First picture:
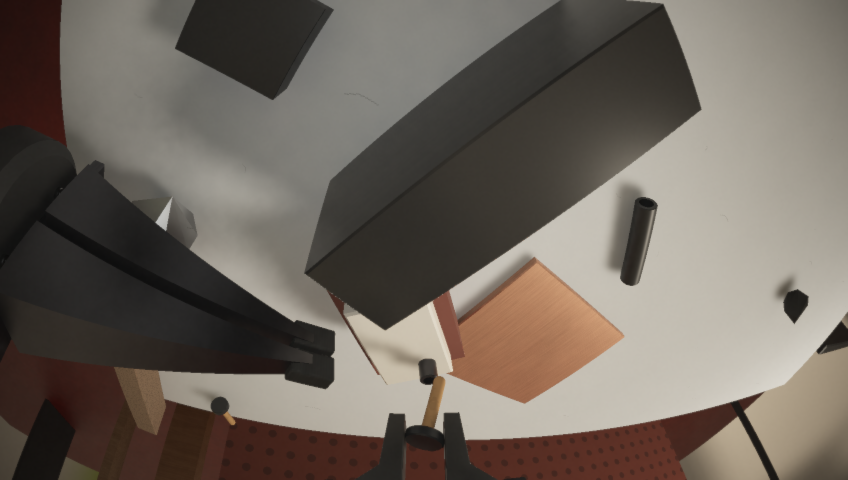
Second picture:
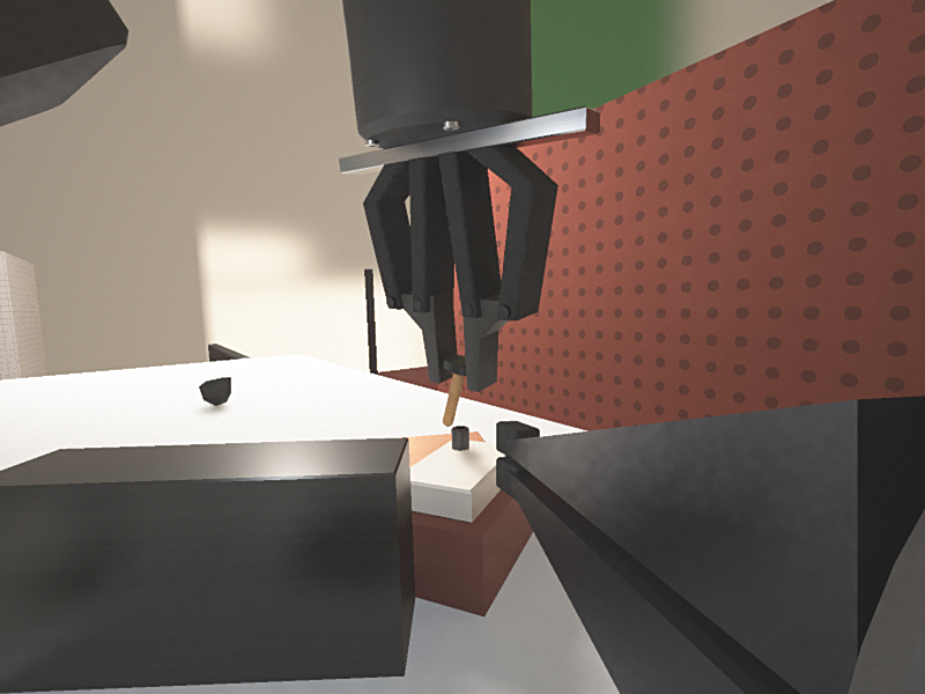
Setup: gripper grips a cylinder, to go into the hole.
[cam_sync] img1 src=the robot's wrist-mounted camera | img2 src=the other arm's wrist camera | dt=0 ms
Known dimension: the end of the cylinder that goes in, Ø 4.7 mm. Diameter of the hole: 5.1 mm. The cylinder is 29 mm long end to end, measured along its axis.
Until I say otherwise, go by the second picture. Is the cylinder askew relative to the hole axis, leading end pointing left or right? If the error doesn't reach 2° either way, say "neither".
Left
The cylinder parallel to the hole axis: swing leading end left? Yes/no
No
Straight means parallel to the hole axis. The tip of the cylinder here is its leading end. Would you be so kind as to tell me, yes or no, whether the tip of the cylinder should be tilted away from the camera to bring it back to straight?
No
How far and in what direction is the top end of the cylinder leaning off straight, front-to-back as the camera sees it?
12.3° toward the camera
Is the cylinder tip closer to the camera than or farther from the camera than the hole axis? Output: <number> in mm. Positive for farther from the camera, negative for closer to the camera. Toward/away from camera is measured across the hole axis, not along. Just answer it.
0.5
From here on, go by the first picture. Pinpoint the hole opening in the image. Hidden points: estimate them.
(429, 380)
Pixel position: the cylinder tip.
(440, 377)
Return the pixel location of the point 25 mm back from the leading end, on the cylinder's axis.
(426, 432)
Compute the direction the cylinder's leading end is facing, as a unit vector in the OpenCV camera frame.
[0.23, -0.56, 0.80]
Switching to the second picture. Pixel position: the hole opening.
(460, 427)
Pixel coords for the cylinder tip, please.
(446, 425)
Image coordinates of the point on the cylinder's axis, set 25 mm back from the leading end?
(459, 370)
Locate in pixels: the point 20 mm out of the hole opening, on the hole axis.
(458, 380)
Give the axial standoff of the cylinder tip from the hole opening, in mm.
0.9 mm
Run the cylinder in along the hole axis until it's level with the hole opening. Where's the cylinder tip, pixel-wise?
(447, 427)
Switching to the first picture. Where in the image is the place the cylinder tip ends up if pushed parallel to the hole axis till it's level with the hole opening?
(440, 375)
